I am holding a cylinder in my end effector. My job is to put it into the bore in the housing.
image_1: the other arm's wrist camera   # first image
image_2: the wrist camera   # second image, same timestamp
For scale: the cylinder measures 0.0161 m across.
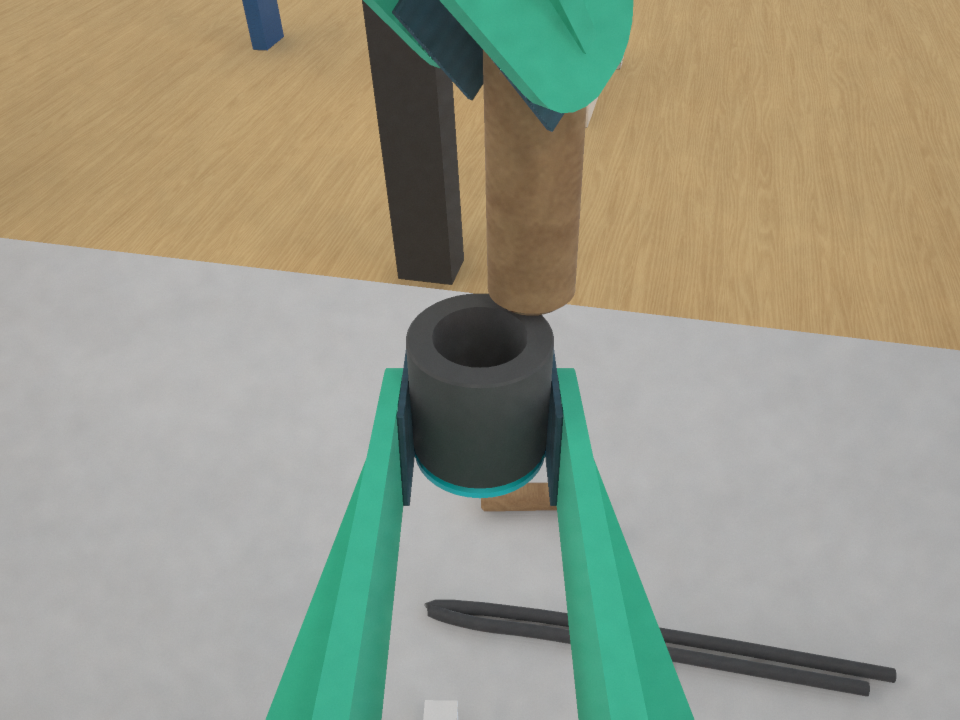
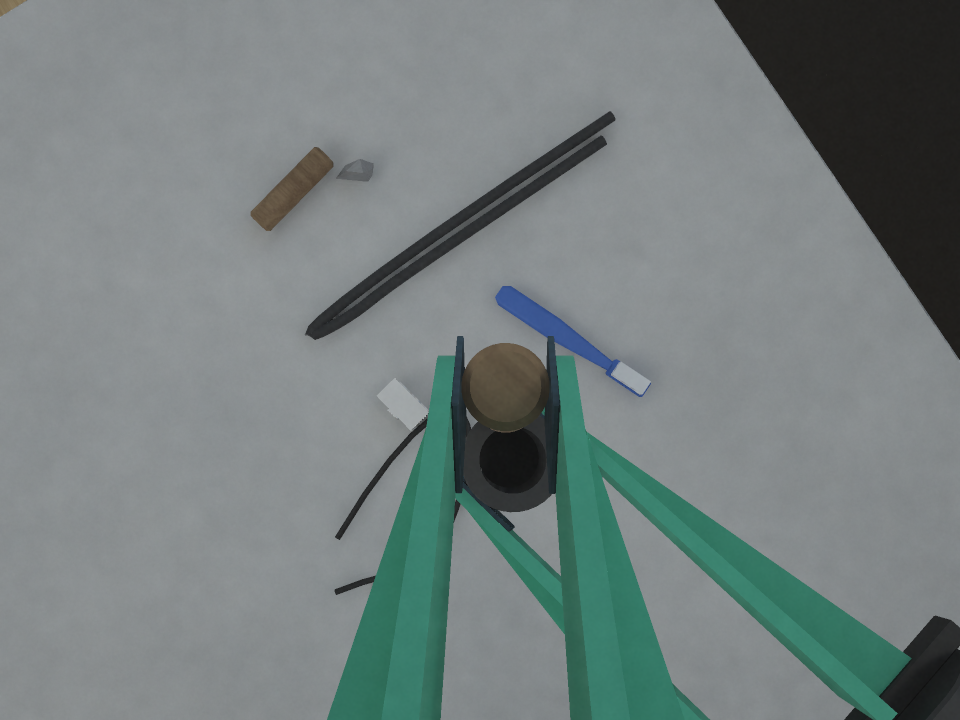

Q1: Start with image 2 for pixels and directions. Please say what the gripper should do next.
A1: Tilt the cylinder's tail end 2 degrees to the right, pivoting on its tip. Move the cylinder 1.8 mm to the right and 14.8 mm toward the bottom of the picture. Then guide it straight in.
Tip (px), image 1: [531, 295]
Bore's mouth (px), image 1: [479, 335]
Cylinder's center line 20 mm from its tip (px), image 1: [533, 197]
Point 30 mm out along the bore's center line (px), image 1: [479, 181]
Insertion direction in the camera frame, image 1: [0.00, 0.76, 0.66]
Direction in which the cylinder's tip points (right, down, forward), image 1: [0.02, 0.77, 0.63]
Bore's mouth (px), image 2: [512, 459]
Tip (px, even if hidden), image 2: [505, 400]
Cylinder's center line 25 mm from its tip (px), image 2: [505, 395]
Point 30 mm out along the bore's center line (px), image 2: [519, 464]
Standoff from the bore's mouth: 0.4 mm
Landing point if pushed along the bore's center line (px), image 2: [505, 400]
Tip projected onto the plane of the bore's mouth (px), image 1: [531, 296]
